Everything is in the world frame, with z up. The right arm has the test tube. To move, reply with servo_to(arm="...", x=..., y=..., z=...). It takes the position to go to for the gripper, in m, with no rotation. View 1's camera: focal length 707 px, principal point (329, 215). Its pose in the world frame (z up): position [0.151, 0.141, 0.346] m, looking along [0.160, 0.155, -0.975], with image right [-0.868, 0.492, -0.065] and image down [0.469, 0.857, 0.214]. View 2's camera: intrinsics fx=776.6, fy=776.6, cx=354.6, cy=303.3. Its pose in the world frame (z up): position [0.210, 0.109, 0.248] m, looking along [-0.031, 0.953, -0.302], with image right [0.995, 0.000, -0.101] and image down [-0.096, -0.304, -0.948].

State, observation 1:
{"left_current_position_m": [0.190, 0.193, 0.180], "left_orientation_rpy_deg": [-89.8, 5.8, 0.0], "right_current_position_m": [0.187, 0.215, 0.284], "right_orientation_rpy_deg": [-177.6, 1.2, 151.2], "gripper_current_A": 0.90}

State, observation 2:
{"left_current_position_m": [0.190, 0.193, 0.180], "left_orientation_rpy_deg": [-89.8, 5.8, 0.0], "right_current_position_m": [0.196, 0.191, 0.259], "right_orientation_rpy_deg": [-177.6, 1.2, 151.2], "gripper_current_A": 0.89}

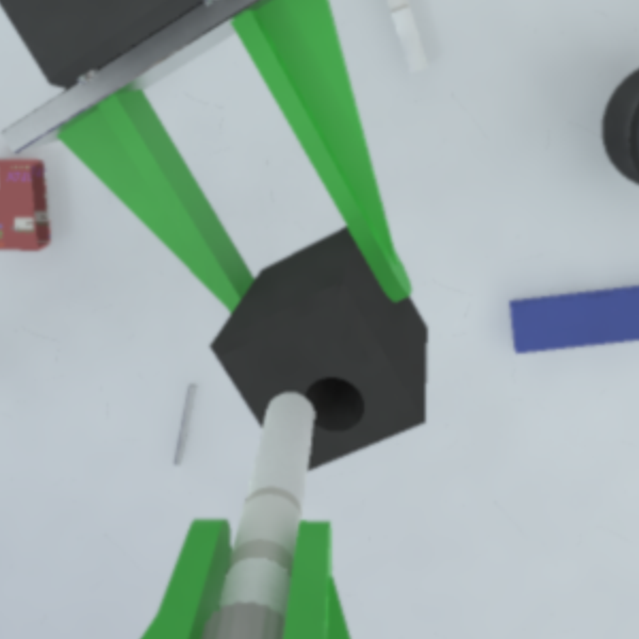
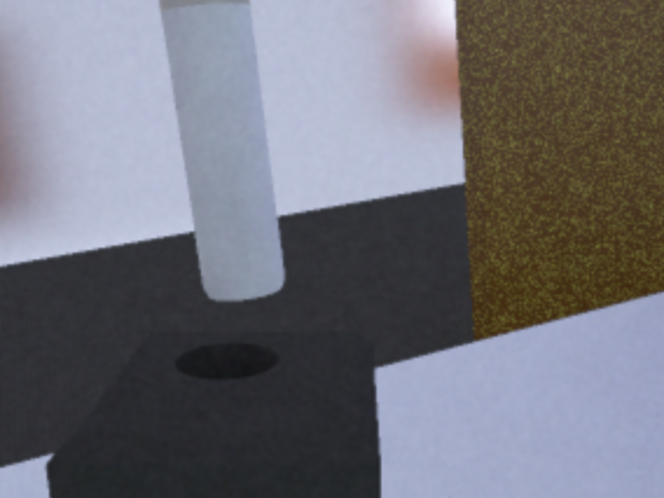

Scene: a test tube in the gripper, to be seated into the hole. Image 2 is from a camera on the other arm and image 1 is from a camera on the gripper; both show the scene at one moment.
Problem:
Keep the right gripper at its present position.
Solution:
servo_to(arm="right", x=0.196, y=0.191, z=0.259)

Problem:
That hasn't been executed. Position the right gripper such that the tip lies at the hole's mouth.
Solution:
servo_to(arm="right", x=0.191, y=0.198, z=0.249)

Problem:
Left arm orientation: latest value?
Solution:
[-89.8, 5.8, 0.0]
